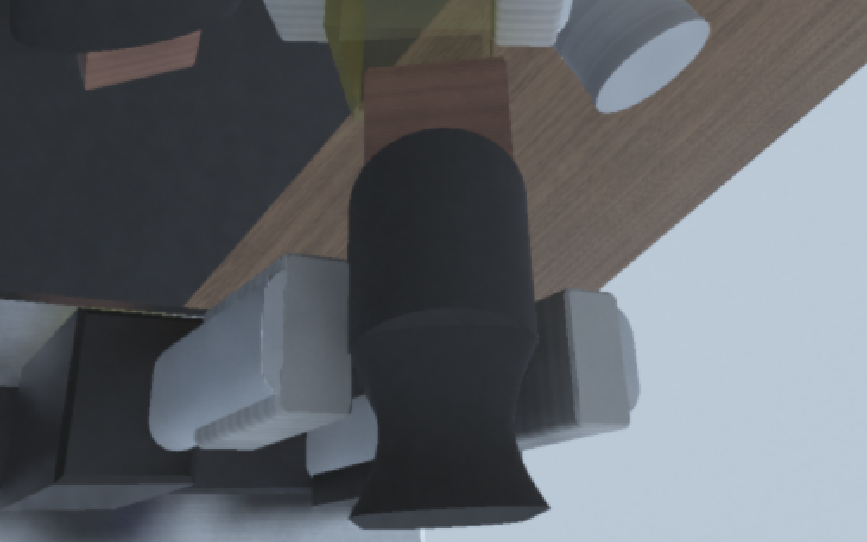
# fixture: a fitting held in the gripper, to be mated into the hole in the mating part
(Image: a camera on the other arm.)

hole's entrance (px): (415, 80)
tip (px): (433, 105)
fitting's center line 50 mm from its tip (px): (446, 504)
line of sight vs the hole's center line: 67°
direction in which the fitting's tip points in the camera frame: [-0.05, -0.89, 0.46]
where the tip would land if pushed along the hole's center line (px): (434, 83)
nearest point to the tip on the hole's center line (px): (414, 102)
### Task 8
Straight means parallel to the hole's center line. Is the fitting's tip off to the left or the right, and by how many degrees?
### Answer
The left, 4°
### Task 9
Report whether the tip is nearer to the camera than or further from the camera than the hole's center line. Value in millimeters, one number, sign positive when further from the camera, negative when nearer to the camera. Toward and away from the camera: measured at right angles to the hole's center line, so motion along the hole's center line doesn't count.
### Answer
0.8
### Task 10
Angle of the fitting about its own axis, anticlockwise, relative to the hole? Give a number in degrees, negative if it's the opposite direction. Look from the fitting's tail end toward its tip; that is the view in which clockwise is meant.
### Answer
-3
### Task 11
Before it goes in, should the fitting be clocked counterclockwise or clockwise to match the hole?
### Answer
counterclockwise
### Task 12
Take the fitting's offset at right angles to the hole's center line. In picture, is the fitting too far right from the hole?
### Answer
Yes
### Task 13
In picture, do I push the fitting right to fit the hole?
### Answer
No
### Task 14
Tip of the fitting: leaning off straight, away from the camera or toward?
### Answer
Away
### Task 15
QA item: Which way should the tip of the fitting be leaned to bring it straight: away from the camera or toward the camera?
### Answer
The tip should be leaned 4° toward the camera.
